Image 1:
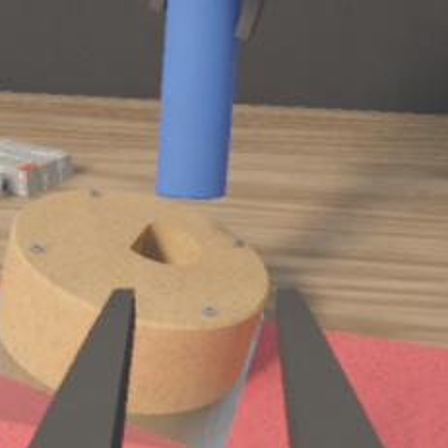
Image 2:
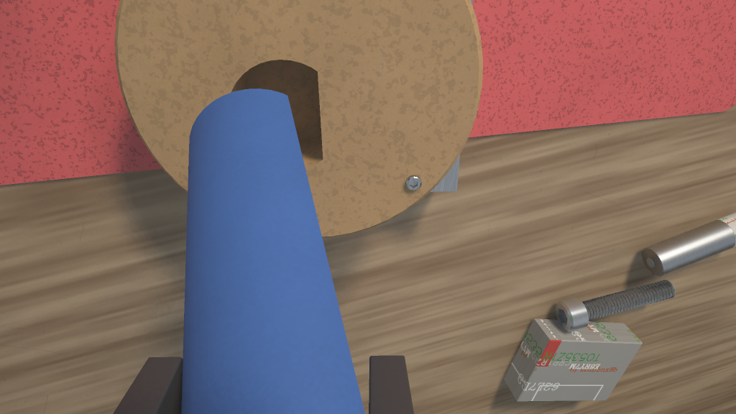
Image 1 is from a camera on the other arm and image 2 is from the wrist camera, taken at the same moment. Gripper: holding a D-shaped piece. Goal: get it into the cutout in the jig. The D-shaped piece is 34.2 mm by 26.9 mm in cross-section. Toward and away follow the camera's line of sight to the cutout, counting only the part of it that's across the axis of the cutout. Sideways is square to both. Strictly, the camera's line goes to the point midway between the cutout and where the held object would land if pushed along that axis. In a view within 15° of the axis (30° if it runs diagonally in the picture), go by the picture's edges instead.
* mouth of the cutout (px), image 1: [162, 243]
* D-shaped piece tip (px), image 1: [185, 193]
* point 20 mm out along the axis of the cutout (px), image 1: [174, 202]
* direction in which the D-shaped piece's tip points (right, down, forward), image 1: [-0.07, 0.99, 0.14]
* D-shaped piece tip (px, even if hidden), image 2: [256, 143]
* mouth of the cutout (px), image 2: [285, 117]
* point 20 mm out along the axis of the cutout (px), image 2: [275, 142]
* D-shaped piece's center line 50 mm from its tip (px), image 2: [276, 286]
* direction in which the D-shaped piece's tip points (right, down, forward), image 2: [-0.23, -0.66, 0.72]
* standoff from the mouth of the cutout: 27.0 mm
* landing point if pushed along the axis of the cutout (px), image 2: [273, 110]
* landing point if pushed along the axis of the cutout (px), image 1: [169, 248]
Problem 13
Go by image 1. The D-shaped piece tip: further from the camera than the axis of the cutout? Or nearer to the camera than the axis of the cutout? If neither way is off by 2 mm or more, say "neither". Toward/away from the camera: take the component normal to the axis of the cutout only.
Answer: nearer
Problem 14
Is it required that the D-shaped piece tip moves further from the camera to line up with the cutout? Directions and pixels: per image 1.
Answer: yes
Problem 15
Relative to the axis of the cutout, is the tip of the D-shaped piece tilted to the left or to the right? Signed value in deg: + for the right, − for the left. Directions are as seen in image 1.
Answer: 11.7
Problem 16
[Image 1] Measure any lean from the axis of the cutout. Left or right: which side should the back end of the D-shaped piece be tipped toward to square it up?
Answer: Right
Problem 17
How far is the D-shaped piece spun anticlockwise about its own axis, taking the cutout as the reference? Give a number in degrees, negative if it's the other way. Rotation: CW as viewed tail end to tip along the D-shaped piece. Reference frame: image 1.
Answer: 0.6
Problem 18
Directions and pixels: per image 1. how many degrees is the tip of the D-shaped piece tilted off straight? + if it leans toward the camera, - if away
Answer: +14.6°
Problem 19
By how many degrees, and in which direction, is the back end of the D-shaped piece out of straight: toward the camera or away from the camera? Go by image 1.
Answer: 14.6°, away from the camera
